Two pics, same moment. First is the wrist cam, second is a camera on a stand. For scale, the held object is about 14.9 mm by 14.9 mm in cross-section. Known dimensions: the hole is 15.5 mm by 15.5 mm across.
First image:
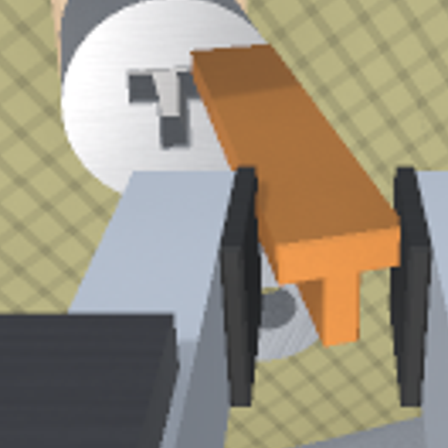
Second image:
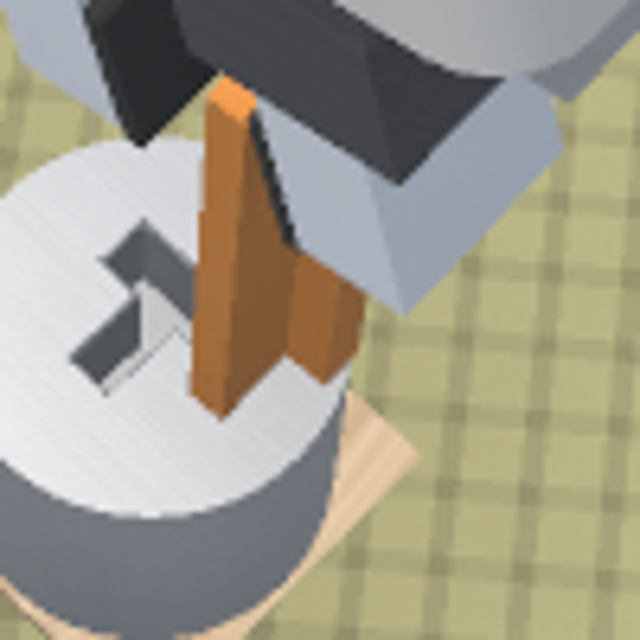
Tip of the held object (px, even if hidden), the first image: [233, 84]
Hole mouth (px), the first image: [174, 109]
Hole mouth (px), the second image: [144, 322]
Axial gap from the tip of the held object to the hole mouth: 1.4 mm
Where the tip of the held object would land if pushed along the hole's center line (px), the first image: [231, 82]
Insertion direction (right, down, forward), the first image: [-0.28, -0.46, 0.84]
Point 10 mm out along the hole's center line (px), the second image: [145, 286]
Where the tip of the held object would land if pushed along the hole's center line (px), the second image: [254, 363]
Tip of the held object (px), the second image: [254, 358]
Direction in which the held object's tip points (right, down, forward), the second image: [-0.09, 0.46, 0.88]

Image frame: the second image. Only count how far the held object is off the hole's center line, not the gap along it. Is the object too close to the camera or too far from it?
Too close

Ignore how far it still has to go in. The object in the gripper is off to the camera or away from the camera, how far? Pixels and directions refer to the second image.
To the camera, 3.8 mm.
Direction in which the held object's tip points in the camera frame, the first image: [-0.28, -0.44, 0.85]
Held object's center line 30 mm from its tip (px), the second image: [266, 240]

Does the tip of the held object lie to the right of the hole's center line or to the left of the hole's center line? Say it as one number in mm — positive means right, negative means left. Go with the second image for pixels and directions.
11.3

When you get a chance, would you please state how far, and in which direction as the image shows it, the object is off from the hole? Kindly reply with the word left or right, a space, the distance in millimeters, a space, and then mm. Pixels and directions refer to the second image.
right 11.3 mm
